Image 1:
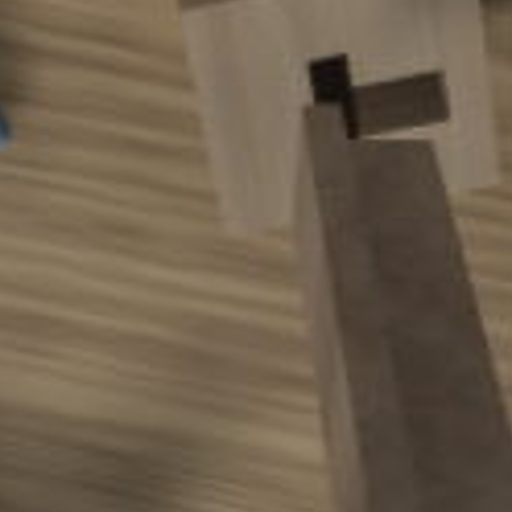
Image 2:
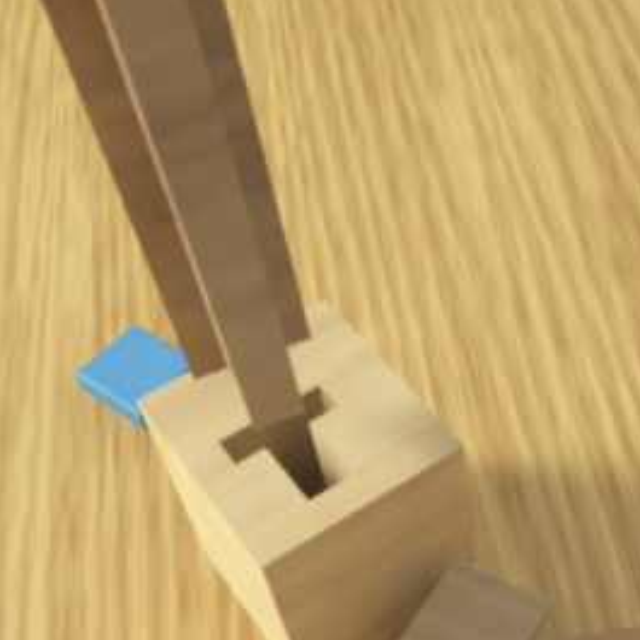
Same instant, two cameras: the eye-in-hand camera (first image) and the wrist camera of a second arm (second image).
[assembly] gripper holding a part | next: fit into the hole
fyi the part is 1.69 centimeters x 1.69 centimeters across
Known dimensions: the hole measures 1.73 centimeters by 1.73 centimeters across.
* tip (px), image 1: [362, 164]
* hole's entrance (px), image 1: [381, 108]
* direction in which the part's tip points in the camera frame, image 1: [0.02, -0.64, 0.77]
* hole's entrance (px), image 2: [299, 449]
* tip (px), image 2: [261, 378]
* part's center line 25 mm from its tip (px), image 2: [215, 236]
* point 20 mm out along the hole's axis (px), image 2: [271, 352]
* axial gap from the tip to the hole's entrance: 1.25 cm
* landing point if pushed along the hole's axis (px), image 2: [279, 437]
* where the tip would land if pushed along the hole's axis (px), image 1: [354, 121]
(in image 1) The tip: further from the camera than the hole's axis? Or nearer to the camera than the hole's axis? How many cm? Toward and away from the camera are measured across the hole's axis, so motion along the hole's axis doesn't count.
0.10 cm further
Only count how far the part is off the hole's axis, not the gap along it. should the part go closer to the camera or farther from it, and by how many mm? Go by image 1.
closer to the camera, 1.0 mm
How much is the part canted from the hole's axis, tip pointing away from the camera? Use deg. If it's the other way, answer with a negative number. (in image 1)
-1
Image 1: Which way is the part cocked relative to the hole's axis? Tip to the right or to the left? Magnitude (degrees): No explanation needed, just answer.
1 degree left
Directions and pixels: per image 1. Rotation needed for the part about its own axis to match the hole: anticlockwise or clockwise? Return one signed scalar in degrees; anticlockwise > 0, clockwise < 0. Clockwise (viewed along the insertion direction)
+13
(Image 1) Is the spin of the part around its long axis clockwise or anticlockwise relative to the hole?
clockwise
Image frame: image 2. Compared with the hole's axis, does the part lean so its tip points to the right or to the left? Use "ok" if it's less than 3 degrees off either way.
ok
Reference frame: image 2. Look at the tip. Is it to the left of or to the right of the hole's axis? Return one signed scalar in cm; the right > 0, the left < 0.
-0.22
